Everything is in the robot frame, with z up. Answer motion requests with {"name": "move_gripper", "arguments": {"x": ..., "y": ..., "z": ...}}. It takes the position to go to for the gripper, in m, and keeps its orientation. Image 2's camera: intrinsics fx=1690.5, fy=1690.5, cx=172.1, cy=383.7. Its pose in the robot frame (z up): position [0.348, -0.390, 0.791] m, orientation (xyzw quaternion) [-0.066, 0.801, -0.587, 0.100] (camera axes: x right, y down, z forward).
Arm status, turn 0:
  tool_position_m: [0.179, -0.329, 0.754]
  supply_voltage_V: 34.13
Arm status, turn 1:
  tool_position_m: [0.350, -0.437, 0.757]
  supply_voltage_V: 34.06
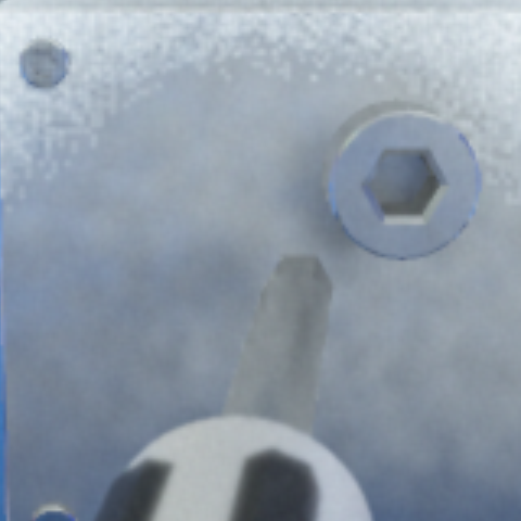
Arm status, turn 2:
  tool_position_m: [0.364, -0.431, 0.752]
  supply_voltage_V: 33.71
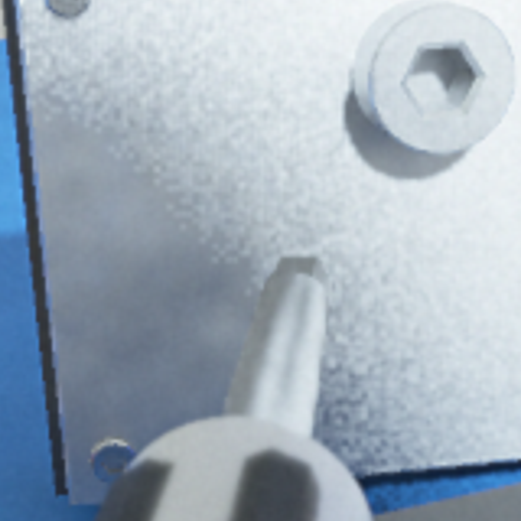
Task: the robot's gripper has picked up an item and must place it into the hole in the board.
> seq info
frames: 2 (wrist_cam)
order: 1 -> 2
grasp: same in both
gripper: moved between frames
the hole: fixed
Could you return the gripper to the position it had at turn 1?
{"name": "move_gripper", "arguments": {"x": 0.350, "y": -0.437, "z": 0.757}}
